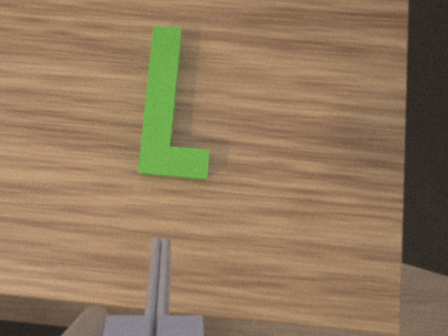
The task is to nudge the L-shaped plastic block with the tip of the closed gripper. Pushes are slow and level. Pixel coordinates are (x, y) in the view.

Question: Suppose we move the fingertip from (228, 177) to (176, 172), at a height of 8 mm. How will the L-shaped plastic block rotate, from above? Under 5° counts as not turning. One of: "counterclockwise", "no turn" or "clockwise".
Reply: clockwise
